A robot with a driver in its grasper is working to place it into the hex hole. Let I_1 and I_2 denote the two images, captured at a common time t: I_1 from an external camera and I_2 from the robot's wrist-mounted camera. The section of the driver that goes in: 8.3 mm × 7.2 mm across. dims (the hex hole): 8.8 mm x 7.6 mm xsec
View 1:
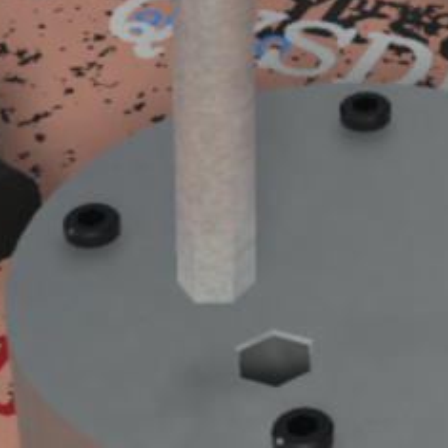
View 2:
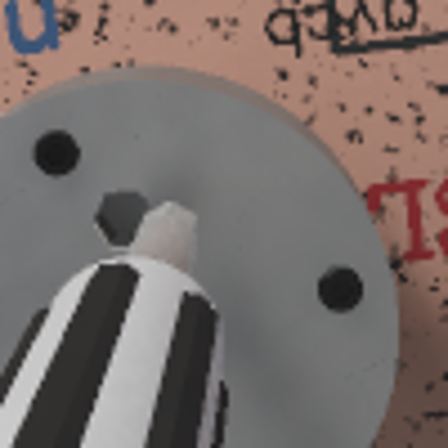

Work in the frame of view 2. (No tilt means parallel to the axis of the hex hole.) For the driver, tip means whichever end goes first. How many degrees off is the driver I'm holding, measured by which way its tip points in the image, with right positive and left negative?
2°

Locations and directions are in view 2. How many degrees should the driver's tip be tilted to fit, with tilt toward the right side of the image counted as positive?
-2°

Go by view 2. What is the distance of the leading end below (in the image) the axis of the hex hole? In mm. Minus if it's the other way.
0
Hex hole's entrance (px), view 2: [125, 220]
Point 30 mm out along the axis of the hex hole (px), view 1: [262, 135]
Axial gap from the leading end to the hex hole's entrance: 8 mm
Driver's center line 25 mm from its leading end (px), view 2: [157, 271]
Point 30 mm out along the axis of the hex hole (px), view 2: [111, 262]
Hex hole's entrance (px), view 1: [274, 358]
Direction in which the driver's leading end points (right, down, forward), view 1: [-0.09, 0.87, 0.48]
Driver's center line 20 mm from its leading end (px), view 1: [214, 134]
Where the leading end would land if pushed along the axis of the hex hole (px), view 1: [220, 341]
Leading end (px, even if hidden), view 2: [170, 228]

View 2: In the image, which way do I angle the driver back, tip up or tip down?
Tip down

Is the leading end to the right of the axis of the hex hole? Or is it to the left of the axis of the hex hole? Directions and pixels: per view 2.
Right
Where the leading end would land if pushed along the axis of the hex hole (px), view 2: [172, 218]
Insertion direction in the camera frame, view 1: [-0.05, 0.87, 0.49]
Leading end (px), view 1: [216, 284]
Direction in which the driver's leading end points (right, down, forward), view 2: [0.09, -0.23, 0.97]

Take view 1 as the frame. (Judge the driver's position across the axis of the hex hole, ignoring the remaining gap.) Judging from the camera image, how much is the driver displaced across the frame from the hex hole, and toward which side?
6 mm toward the left

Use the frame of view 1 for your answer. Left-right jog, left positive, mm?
-6 mm

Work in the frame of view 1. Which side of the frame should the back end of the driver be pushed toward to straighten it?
Left
